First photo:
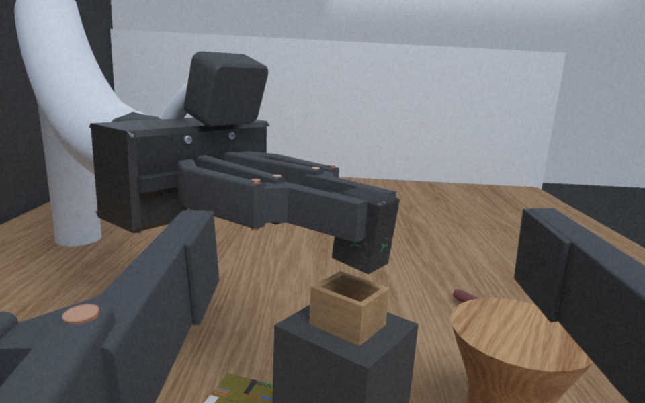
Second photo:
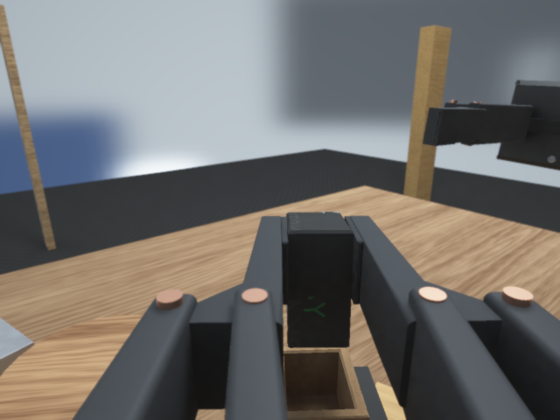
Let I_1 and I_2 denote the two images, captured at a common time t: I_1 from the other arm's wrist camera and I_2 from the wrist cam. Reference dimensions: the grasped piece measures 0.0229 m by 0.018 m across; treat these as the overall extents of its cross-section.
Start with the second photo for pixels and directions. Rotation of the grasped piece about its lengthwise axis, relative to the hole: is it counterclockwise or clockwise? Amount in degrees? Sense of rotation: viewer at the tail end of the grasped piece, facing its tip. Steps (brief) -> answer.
Across its tip, its midline runs from [289, 328] to [340, 328]
Matched to the hole, that would run from [289, 329] to [340, 327]
So it's rolled about 2° clockwise
Answer: Clockwise, 2°
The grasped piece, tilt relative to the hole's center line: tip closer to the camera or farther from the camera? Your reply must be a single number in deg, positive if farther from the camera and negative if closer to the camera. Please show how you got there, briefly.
Tip at [315, 328]
30 mm back along its center line: [316, 240]
If it were straight, that would be at [317, 243]
The difference has a component of 3.4 px farther from the camera
At about 1.3 px/mm, that's 3.4 / 1.3 = 2.6 mm
Its tail end leans asin(2.6 / 30) = 5° that way, so its tip points closer to the camera
Answer: -5
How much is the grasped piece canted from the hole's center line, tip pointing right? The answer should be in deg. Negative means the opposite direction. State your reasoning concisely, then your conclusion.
Tip at [315, 328]
30 mm back along its center line: [316, 240]
If it were straight, that would be at [317, 243]
The difference has a component of 0.9 px left
At about 3.32 px/mm, that's 0.9 / 3.32 = 0.3 mm
Its tail end leans asin(0.3 / 30) = 1° that way, so its tip points right
Answer: 1
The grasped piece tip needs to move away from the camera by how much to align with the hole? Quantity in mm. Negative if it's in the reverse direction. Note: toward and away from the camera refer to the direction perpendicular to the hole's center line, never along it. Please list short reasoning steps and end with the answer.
The second photo: tip at [315, 328], hole at [315, 376]
The first photo: tip at [359, 261], hole at [350, 286]
Let g be the gap along the axis, d the offset away from the second photo's camera, and s the offset to the right in the second photo
s ≈ -0.7 mm
In the second photo it looks 14.3 mm out along the axis: 0.74 g + 0.67 d = 14.3
In the first photo it looks 12.9 mm out along the axis: 0.9 g - 0.28 d - 0.33 s = 12.9
Solving: g = 15.4 mm, d = 4.3 mm
Answer: -4.3
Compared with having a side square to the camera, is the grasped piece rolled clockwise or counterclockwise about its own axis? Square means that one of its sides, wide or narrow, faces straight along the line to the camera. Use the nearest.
Counterclockwise
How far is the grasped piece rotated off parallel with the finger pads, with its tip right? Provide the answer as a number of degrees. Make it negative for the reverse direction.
0
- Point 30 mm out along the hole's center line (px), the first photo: [354, 232]
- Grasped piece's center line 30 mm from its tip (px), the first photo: [368, 206]
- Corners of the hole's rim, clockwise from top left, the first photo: [320, 285], [341, 274], [380, 287], [360, 301]
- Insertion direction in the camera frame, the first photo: [-0.05, 0.96, 0.27]
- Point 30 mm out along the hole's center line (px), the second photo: [318, 296]
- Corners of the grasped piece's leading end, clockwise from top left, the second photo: [288, 312], [335, 311], [346, 347], [290, 348]
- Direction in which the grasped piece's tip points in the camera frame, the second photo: [0.01, 0.97, 0.23]
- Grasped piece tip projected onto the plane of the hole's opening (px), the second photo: [313, 367]
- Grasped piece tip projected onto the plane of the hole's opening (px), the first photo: [357, 289]
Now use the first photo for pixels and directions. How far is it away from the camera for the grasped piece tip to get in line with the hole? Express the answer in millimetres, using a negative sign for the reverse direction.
2.2
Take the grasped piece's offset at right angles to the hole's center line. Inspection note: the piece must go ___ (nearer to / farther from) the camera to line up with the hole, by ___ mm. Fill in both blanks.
Farther from, 2.2 mm
